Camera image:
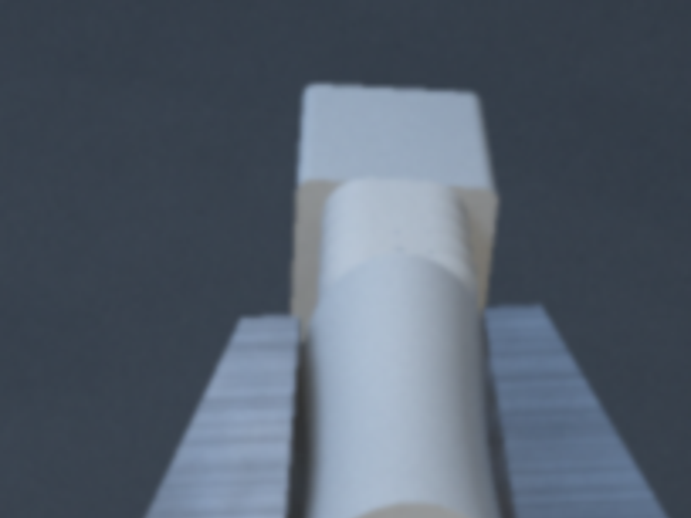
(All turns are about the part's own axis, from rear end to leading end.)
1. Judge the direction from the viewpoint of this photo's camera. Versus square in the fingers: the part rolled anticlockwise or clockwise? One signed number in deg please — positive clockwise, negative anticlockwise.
6
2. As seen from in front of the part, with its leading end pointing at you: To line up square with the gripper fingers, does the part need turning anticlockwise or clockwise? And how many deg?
6° clockwise
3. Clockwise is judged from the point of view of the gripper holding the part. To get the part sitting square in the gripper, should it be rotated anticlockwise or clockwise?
Anticlockwise
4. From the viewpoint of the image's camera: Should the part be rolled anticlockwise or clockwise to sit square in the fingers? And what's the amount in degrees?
6° anticlockwise
